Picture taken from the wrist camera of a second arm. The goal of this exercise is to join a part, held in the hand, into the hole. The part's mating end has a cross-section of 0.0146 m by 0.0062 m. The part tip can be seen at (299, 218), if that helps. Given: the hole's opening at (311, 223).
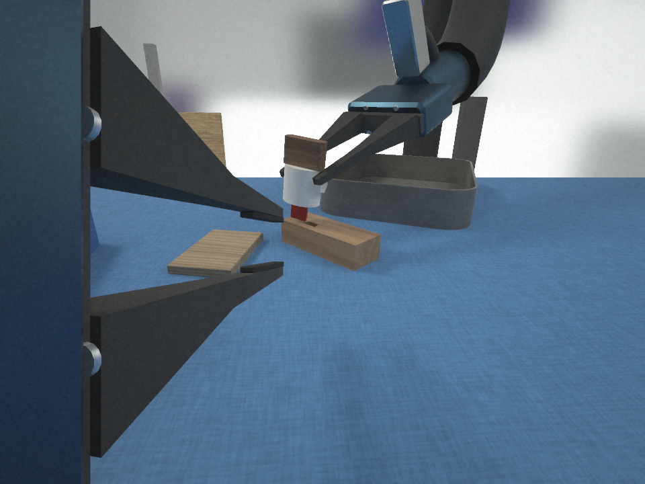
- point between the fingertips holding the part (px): (298, 178)
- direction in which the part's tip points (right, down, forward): [-0.10, 0.89, 0.45]
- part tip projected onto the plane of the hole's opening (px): (299, 221)
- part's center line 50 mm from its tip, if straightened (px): (299, 157)
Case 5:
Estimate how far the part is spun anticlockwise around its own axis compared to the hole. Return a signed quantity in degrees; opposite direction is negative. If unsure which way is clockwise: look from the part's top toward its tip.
+16
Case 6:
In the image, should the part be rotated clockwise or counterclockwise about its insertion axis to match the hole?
clockwise
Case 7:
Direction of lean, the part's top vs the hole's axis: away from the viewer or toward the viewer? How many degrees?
toward, 5 degrees
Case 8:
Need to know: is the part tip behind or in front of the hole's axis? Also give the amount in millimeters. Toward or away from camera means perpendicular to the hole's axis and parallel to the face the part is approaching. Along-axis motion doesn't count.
Can't tell exactly from this view: probably between 3 mm in front and 8 mm behind. I'd look again from closer, or from another side.
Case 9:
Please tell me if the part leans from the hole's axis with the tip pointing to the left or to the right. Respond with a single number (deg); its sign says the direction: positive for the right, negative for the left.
-5
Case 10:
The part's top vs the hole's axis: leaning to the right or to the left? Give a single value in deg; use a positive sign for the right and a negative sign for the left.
+5
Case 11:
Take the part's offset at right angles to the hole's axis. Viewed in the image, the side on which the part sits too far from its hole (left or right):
Left
